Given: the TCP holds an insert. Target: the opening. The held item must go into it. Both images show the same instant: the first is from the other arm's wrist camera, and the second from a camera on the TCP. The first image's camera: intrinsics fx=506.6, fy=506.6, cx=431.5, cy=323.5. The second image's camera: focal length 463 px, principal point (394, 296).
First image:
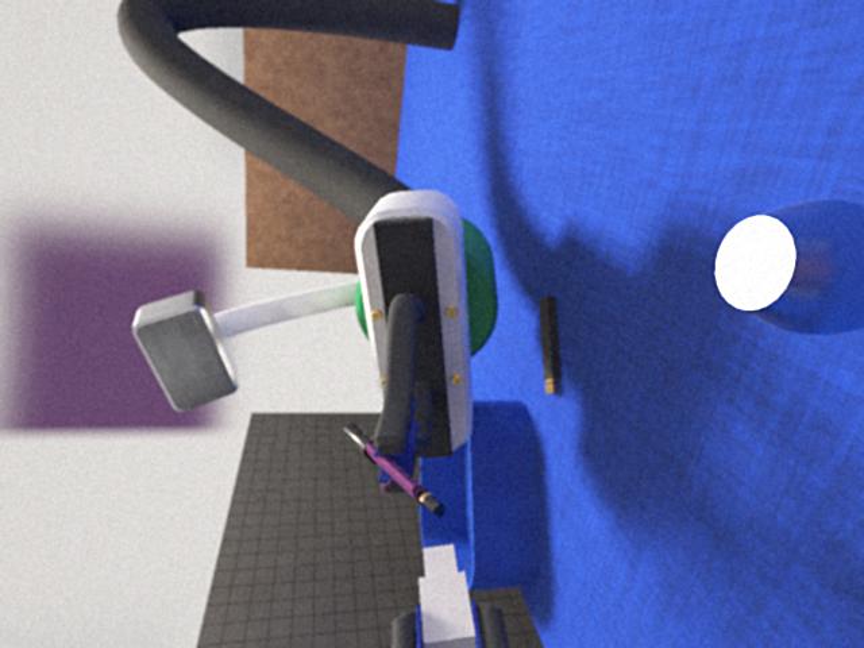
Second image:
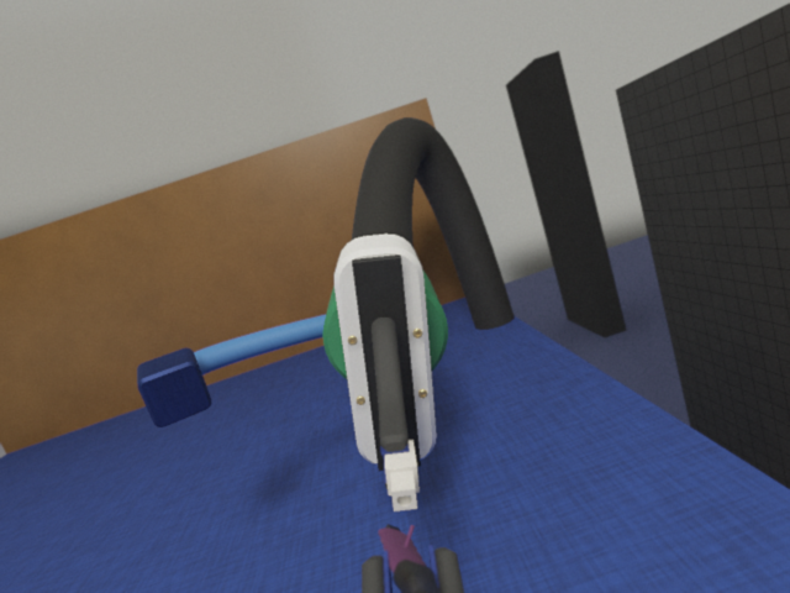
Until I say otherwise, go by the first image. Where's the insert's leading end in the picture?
(439, 511)
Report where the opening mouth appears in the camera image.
(439, 557)
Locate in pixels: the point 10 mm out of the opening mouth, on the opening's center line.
(435, 525)
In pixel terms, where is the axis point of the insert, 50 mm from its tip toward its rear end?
(359, 438)
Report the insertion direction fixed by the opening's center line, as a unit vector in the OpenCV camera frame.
[0.09, 0.43, -0.90]
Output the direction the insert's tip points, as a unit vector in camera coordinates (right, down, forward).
[0.53, 0.20, -0.82]
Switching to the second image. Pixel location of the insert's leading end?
(392, 529)
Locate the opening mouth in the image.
(404, 500)
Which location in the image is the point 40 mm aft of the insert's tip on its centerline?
(415, 581)
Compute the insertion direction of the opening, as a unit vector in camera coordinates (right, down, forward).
[-0.05, -0.28, 0.96]
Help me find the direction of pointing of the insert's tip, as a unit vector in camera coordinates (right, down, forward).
[-0.13, 0.22, 0.97]
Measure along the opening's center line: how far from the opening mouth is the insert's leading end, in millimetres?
10.2 mm
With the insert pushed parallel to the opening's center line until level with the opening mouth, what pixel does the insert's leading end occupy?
(390, 505)
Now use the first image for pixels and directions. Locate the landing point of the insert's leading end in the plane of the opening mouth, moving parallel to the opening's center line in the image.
(443, 543)
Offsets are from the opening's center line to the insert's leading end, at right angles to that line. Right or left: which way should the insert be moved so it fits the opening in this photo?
left
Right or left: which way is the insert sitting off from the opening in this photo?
right
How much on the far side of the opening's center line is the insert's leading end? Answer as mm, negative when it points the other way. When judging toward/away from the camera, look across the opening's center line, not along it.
-4.5
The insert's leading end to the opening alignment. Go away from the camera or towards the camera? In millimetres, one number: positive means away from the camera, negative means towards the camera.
4.5
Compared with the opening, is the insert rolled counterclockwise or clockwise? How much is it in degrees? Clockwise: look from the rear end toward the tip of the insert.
clockwise, 28.4°
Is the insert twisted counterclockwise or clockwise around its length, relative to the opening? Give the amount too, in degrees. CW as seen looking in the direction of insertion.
clockwise, 28.4°
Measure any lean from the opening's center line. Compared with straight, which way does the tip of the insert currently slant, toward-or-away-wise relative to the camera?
Toward the camera
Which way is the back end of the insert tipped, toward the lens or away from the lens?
Away from the lens
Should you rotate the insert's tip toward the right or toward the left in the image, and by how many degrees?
Toward the left, 28.2°
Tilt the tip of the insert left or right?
Left
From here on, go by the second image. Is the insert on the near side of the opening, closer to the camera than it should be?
No
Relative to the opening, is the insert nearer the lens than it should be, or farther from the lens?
Farther
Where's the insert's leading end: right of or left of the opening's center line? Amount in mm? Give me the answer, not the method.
left, 4.5 mm
